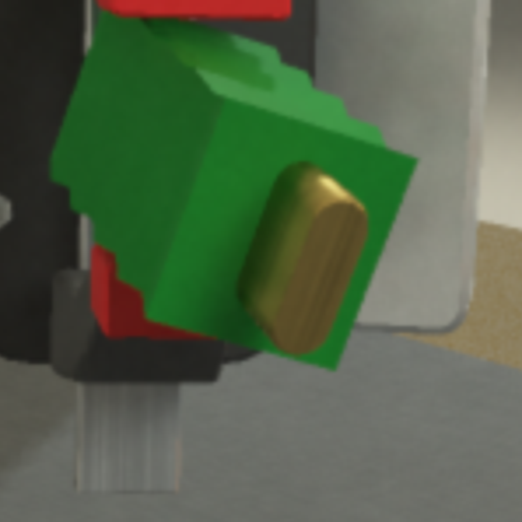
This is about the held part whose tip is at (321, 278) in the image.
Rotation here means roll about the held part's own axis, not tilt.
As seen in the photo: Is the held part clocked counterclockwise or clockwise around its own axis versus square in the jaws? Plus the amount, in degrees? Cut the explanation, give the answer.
Clockwise, 16°
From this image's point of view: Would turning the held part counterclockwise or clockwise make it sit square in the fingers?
Counterclockwise
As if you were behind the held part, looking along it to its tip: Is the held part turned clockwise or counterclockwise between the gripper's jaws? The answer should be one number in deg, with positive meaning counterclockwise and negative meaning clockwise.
16
